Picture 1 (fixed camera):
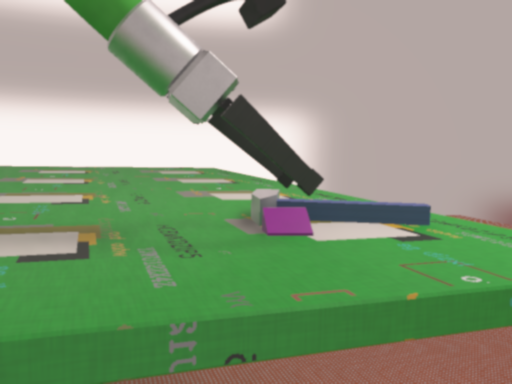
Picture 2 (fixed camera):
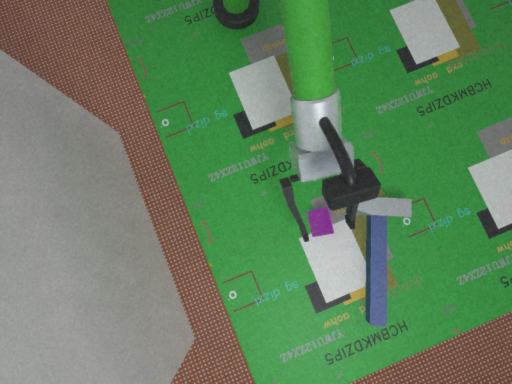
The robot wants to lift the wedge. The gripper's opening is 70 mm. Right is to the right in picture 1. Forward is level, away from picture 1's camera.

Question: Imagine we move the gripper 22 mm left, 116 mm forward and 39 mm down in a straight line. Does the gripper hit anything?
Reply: Yes
